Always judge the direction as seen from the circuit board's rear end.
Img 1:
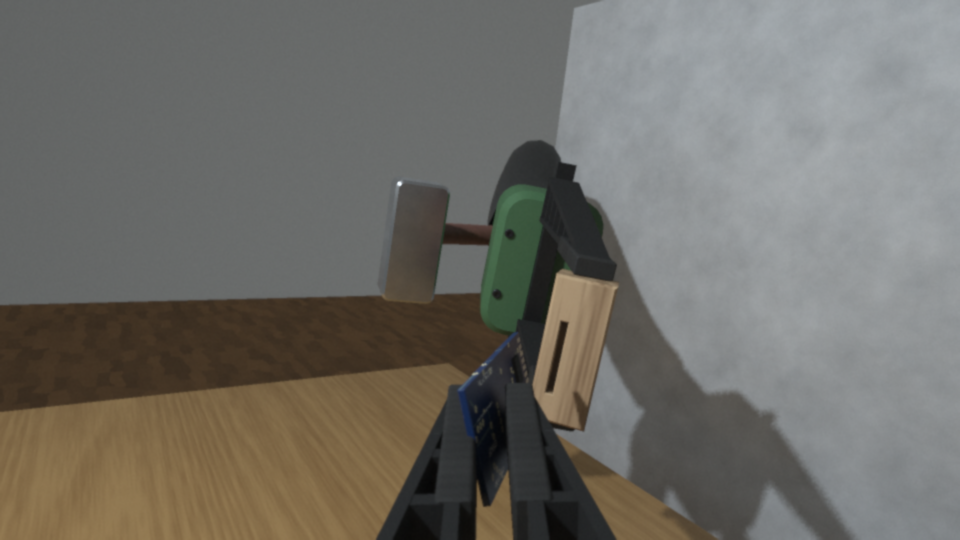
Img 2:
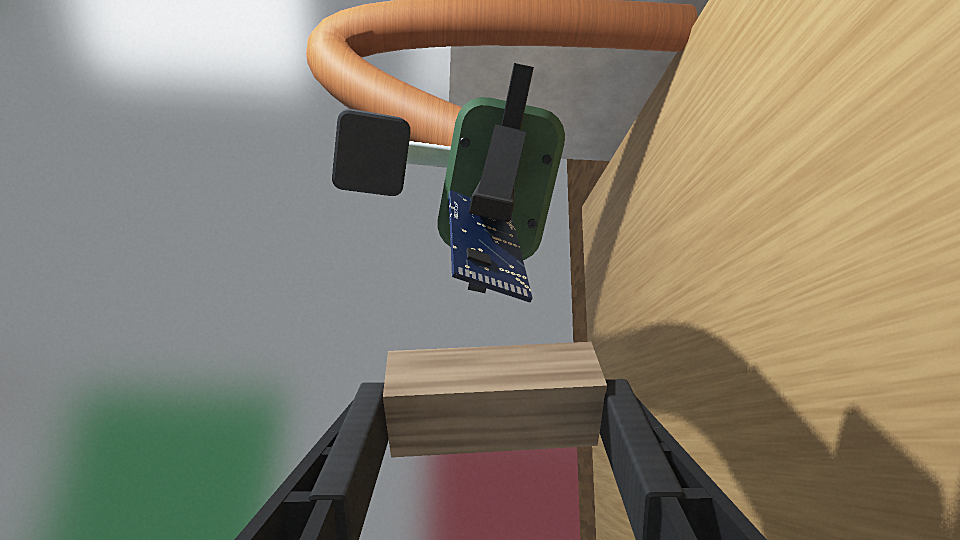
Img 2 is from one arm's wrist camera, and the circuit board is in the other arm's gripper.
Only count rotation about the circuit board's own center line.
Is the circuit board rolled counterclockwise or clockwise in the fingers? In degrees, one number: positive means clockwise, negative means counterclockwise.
-11
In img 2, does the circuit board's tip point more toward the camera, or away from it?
toward
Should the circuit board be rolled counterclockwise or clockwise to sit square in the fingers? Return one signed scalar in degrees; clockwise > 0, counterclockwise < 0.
11
